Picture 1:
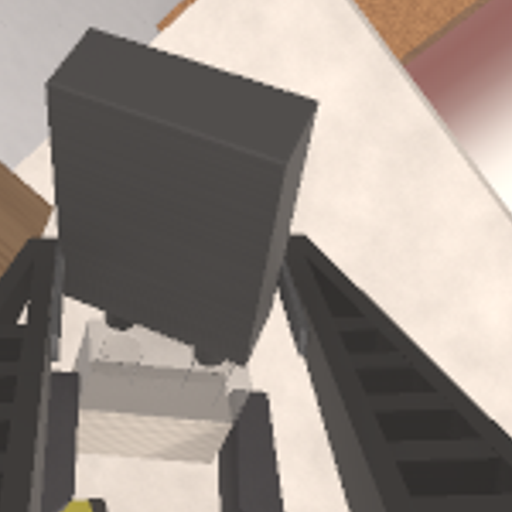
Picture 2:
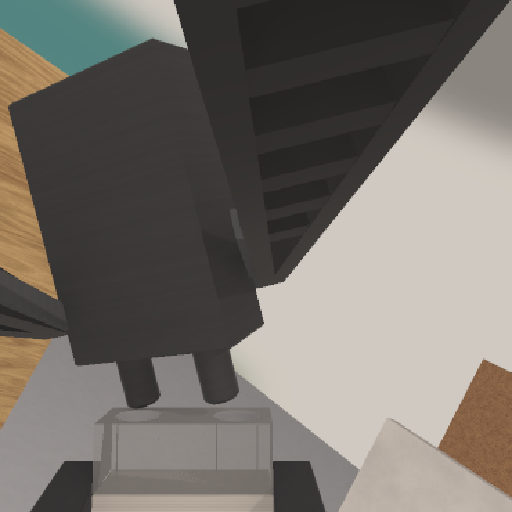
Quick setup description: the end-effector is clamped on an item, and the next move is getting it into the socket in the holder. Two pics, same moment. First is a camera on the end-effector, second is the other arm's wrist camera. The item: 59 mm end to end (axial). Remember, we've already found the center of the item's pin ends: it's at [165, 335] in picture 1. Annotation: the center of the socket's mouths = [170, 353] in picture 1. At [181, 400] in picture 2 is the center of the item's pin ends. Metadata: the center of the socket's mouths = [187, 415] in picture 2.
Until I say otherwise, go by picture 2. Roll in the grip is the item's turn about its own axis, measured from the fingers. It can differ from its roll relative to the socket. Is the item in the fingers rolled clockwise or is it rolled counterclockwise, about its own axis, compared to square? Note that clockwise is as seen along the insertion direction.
Clockwise
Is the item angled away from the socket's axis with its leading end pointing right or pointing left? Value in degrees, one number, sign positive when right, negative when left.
15
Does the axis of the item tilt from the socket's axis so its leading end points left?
No
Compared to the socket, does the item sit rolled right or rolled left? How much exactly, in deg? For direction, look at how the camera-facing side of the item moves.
Left, 28 deg
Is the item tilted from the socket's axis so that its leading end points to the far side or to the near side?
Far side
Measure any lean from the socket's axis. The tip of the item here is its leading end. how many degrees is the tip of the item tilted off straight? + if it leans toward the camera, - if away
-6°
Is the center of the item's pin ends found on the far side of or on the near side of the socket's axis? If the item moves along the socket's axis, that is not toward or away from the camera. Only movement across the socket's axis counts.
Far side
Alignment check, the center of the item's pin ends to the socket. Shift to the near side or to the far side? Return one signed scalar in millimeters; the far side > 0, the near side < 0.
-2
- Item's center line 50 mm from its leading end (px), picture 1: [178, 140]
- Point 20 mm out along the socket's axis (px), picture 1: [202, 277]
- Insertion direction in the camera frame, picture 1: [-0.26, 0.72, 0.65]
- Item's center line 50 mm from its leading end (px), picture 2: [113, 130]
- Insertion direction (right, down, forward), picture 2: [0.00, 1.00, -0.10]
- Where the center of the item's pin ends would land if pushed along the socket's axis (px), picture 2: [181, 412]
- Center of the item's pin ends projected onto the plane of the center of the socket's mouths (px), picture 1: [162, 342]
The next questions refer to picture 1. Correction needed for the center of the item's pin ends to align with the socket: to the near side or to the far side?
Near side
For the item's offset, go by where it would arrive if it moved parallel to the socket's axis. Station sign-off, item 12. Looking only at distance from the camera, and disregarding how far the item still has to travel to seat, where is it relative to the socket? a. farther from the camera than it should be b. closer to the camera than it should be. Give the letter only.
a
